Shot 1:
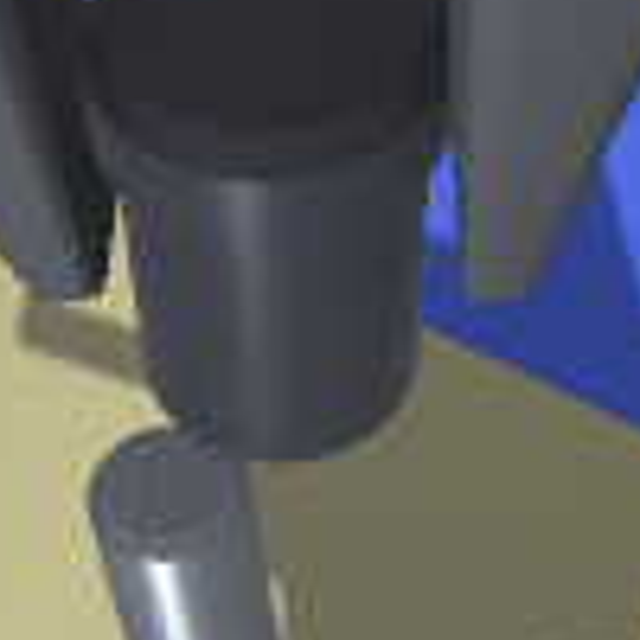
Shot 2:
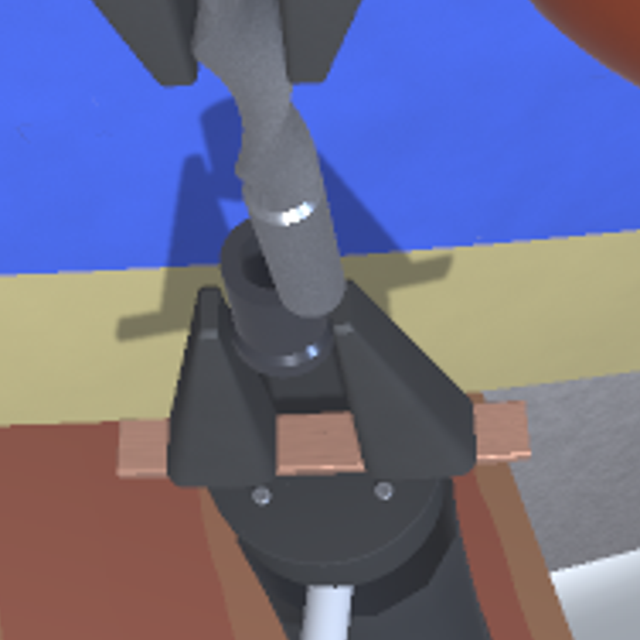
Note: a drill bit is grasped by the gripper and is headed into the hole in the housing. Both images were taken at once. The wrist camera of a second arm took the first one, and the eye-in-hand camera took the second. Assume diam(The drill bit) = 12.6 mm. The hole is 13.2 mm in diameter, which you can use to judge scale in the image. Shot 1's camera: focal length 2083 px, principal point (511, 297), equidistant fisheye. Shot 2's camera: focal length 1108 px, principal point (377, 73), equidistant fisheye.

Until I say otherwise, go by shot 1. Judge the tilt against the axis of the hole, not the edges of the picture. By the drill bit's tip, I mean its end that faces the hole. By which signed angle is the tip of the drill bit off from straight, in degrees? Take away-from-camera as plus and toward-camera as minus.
+5°
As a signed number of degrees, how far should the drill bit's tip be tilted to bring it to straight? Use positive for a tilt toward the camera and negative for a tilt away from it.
+5°
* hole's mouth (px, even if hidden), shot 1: (281, 344)
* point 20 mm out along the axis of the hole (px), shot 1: (288, 486)
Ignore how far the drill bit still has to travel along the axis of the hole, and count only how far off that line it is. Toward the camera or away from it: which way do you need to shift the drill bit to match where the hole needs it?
Away
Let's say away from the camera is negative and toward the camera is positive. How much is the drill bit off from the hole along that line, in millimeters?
+7.8 mm
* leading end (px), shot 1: (167, 481)
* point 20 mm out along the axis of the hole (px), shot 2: (262, 206)
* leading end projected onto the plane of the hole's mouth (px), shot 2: (313, 299)
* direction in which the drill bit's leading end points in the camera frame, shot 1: [0.00, -0.66, -0.75]
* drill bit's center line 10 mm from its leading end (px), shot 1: (184, 557)
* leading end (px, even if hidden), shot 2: (312, 288)
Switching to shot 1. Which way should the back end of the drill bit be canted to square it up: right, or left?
It should be canted left.
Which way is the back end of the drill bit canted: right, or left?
It's canted right.
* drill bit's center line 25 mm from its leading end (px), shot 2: (295, 232)
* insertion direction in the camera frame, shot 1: [0.06, -0.60, -0.80]
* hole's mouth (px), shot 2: (271, 258)
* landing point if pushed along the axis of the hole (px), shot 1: (161, 445)
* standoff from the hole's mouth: 5.0 mm
